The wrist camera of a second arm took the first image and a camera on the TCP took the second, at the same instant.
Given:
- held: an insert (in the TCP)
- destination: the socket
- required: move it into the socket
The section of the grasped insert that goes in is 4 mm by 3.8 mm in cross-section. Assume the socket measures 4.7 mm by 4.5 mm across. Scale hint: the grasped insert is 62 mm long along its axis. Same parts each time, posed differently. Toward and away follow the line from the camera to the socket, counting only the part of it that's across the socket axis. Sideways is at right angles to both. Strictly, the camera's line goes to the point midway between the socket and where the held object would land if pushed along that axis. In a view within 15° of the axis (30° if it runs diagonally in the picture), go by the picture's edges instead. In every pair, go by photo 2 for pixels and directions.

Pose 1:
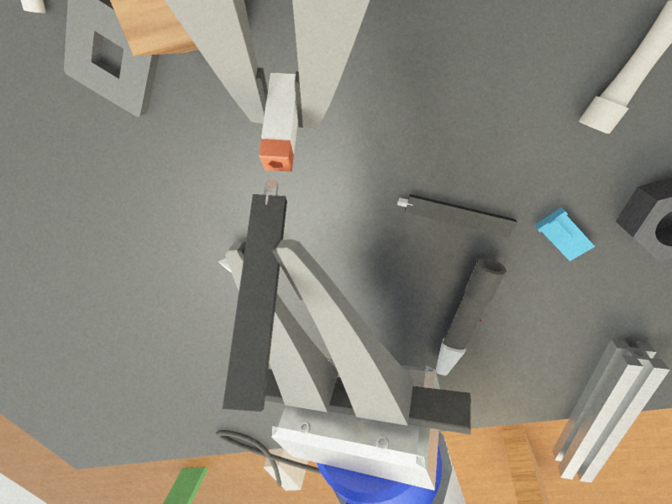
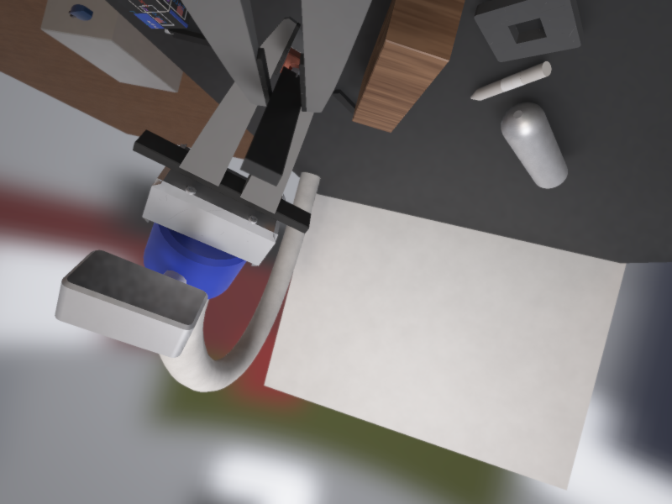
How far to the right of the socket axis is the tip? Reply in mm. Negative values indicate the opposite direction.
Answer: +1

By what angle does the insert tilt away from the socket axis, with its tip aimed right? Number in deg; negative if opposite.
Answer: 0

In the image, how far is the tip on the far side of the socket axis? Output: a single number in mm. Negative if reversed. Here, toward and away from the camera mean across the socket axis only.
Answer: -1

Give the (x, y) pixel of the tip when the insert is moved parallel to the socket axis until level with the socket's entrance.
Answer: (297, 67)

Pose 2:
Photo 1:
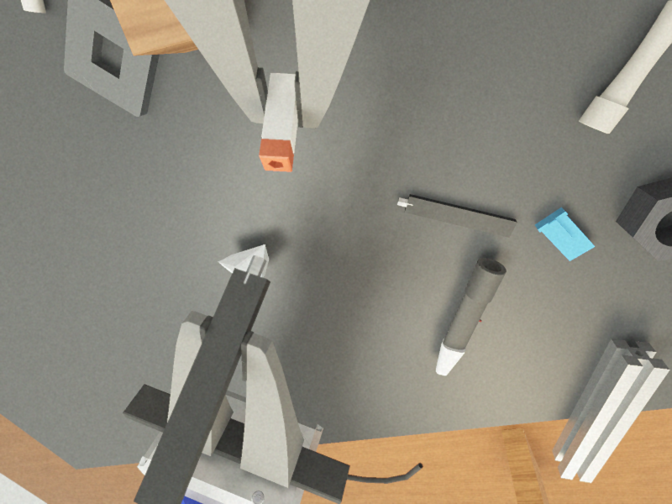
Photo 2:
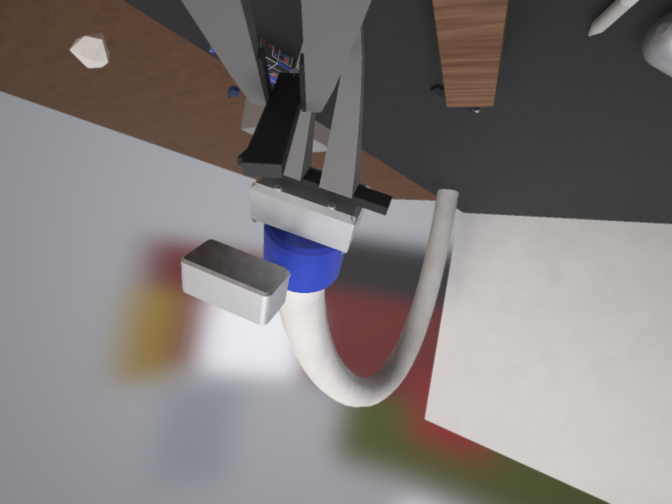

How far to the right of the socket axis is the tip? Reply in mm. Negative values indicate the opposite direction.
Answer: +1

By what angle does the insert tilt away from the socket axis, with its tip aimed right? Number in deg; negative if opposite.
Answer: -15

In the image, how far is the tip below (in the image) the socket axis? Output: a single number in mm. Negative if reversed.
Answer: +1

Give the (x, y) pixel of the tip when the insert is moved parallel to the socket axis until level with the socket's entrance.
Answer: (322, 50)

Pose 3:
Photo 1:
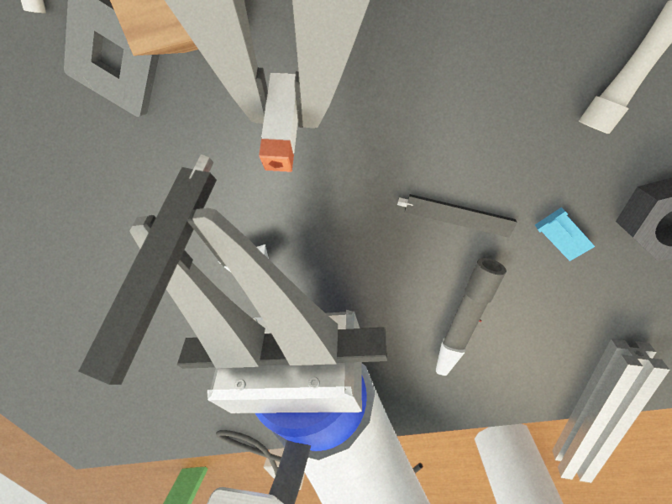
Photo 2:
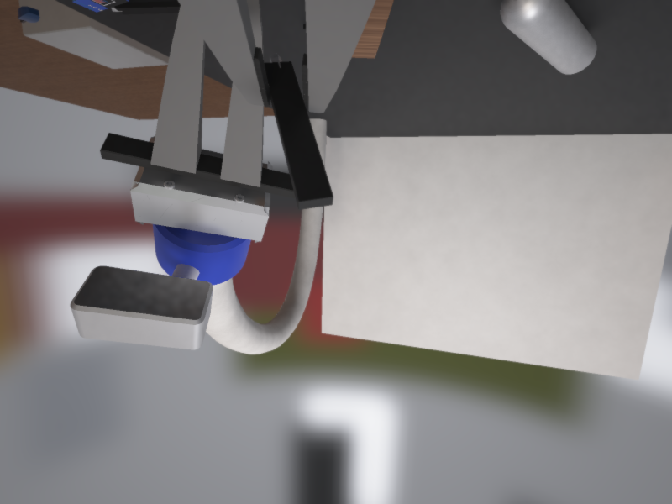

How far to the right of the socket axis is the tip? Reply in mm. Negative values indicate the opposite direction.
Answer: +19

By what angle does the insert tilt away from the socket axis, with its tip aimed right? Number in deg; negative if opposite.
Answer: -14

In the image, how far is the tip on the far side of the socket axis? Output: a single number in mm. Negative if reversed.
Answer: +1

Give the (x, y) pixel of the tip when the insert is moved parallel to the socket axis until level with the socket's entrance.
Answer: (275, 56)

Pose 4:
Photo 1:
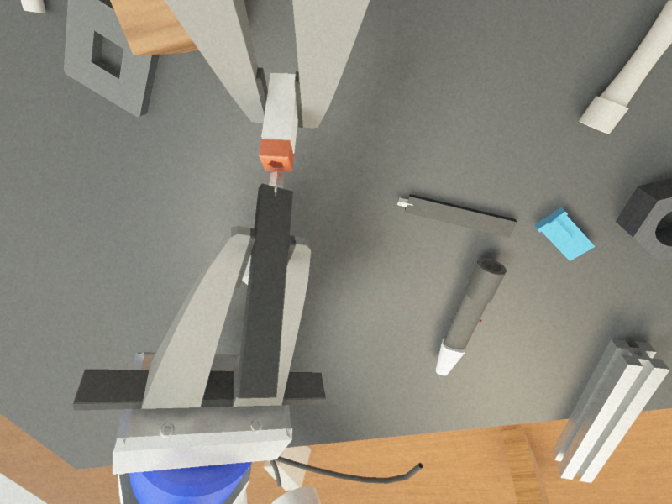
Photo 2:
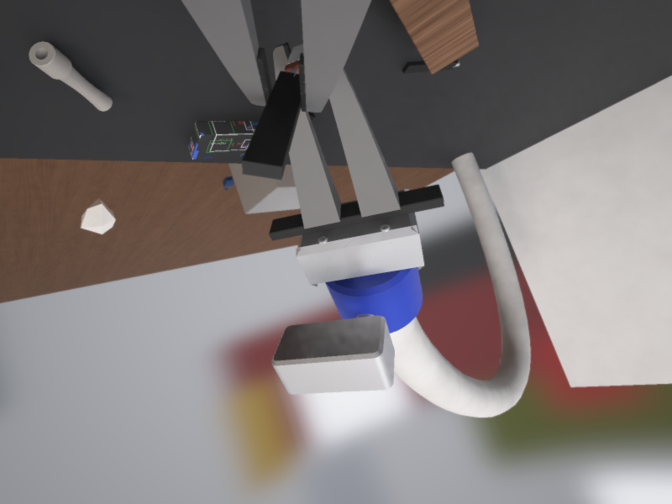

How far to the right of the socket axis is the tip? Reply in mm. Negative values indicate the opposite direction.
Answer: -2

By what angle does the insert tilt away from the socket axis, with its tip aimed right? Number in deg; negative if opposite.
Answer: 0

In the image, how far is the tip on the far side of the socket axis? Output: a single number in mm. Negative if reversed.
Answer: -1

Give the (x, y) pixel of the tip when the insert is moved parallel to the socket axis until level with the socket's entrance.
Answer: (296, 71)

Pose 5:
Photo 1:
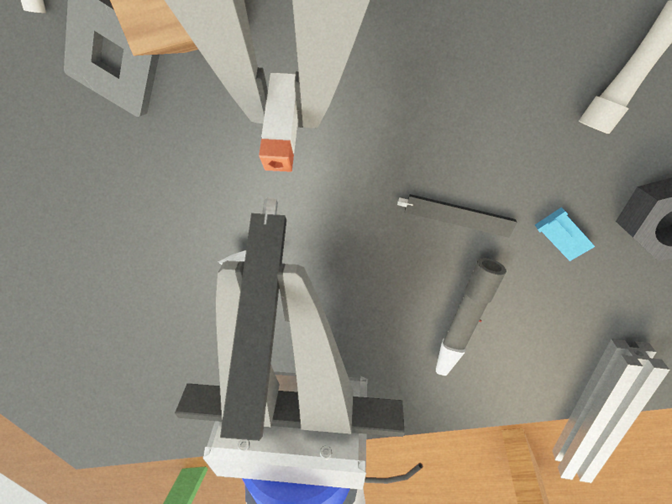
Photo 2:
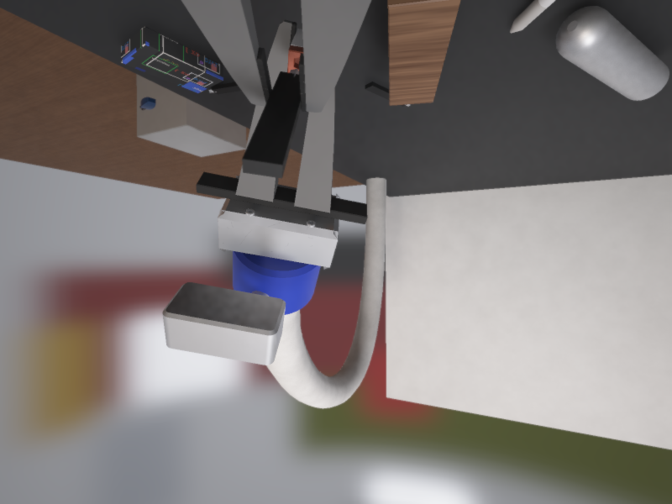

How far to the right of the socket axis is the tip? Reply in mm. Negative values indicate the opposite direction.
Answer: 0

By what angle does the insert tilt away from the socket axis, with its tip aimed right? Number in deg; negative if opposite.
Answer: 0

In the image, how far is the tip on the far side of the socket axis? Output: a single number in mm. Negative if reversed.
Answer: 0

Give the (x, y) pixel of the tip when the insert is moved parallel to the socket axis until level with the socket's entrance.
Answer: (299, 63)
